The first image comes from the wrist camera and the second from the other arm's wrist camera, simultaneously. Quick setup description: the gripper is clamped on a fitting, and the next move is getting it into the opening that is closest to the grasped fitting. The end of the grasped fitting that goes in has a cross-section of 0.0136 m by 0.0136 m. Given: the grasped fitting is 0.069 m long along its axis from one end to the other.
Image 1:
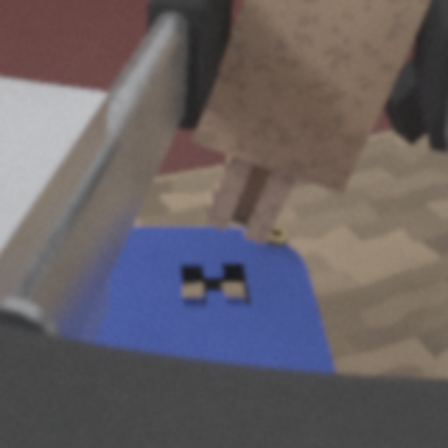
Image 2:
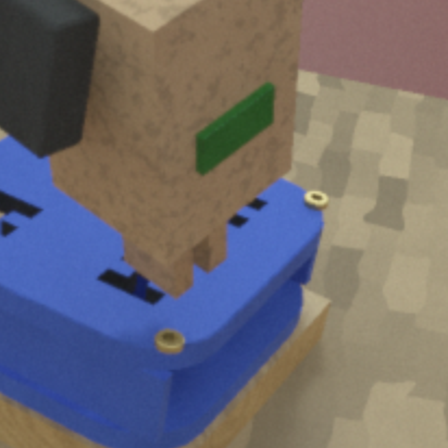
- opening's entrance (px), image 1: (214, 284)
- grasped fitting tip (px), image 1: (238, 218)
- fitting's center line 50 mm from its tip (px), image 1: (322, 17)
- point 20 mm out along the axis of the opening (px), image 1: (217, 210)
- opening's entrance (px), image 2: (142, 276)
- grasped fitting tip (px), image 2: (175, 262)
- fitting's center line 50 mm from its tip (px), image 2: (165, 47)
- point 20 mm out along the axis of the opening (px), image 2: (153, 191)
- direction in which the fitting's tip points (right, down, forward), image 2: [0.08, 0.59, 0.80]
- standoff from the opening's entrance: 11 mm
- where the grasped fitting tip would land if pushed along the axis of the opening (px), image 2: (169, 307)
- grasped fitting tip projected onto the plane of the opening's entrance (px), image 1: (236, 256)
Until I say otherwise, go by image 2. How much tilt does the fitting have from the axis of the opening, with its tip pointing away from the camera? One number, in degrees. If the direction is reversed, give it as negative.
14.4
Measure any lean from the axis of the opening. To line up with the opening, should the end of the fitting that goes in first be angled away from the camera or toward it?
toward
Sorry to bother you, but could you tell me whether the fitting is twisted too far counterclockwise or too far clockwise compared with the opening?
Clockwise
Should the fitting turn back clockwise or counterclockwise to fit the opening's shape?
counterclockwise
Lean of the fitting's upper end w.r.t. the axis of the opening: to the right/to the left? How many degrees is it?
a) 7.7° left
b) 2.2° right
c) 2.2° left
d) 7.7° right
a
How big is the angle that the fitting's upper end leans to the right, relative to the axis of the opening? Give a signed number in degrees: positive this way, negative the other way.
-7.7
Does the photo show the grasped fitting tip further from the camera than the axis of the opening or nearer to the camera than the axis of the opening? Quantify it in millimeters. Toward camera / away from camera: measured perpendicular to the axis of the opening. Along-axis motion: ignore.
nearer, 9 mm
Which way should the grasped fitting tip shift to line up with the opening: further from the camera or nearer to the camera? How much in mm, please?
further, 9 mm
